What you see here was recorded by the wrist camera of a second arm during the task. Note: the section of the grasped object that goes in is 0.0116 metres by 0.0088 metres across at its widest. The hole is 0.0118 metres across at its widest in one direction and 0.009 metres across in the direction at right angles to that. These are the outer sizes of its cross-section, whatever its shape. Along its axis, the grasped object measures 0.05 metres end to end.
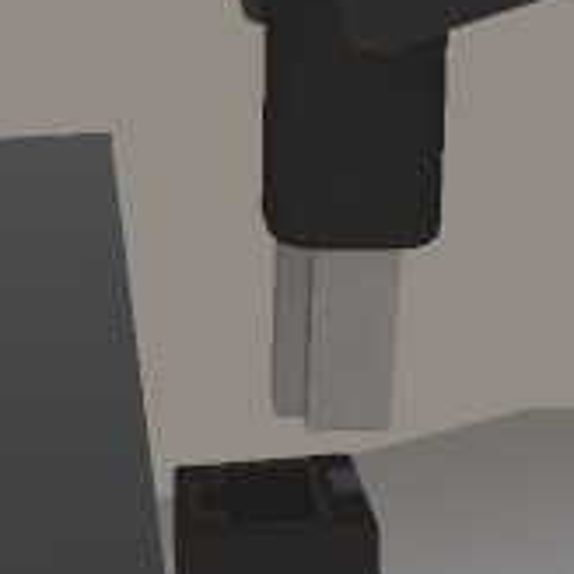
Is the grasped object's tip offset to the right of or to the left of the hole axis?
Right

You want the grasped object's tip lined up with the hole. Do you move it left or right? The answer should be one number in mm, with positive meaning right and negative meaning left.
-6

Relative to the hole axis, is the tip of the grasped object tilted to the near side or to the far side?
Far side

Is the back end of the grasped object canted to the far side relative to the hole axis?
No

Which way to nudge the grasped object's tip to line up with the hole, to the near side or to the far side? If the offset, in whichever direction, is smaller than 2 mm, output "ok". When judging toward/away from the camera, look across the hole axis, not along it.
Near side

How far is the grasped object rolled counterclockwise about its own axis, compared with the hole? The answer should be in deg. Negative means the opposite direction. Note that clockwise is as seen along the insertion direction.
0

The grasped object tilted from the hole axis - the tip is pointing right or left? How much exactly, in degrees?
5° left

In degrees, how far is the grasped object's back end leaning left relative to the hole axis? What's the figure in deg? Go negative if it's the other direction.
-5

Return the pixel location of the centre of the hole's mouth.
x=269, y=493

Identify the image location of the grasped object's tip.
x=339, y=405

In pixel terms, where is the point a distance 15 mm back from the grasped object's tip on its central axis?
x=347, y=227

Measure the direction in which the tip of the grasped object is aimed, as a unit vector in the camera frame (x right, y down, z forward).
[0.00, 0.99, 0.13]

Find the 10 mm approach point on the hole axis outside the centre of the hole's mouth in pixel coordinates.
x=262, y=376

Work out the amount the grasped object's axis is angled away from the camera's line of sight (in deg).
68

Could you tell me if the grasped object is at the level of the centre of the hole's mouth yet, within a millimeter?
No

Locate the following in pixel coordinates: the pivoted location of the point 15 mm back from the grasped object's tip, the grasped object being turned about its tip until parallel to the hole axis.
x=330, y=226

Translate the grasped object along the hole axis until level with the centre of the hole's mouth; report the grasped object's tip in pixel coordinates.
x=341, y=470

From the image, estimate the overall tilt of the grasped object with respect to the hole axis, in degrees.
6
